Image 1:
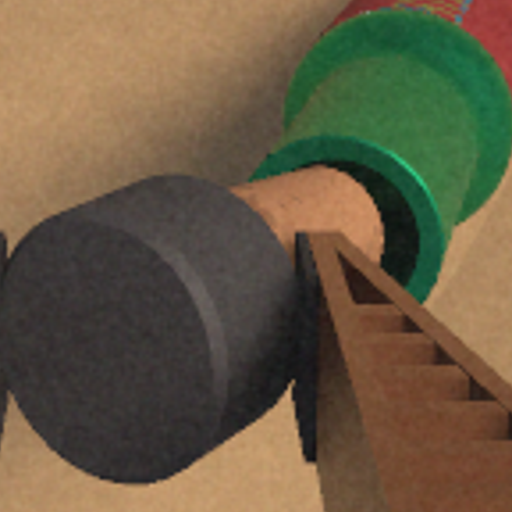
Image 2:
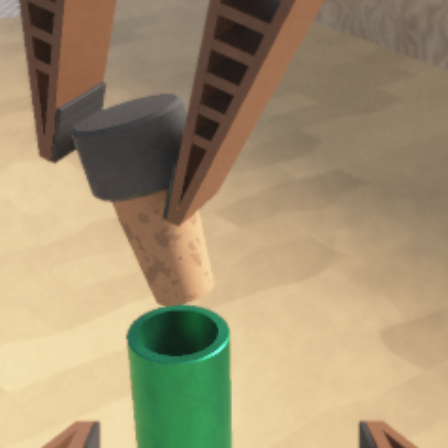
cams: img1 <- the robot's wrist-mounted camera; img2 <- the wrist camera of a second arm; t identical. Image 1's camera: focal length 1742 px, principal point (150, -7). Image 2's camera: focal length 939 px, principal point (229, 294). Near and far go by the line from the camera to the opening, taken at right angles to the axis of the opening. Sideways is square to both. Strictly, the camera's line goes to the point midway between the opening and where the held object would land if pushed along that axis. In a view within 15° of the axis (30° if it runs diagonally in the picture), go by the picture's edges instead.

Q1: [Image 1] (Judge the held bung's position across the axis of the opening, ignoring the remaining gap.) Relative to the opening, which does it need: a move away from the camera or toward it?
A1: away
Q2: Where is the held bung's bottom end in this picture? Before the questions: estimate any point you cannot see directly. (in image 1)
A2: (324, 230)
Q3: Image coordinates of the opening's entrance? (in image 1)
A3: (337, 239)
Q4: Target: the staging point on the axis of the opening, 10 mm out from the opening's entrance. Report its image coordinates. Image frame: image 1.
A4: (322, 266)
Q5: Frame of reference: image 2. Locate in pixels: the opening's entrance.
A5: (178, 332)
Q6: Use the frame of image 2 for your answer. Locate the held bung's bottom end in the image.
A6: (184, 291)
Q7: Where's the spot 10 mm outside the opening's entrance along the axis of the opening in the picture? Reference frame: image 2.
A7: (176, 297)
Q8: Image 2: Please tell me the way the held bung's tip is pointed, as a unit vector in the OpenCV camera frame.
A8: [0.27, 0.88, 0.39]
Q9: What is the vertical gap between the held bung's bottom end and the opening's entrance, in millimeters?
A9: 9.3
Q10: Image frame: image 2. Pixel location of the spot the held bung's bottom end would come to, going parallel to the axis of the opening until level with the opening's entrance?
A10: (186, 323)
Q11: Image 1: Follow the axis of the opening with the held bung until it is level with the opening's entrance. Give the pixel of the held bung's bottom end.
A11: (337, 206)
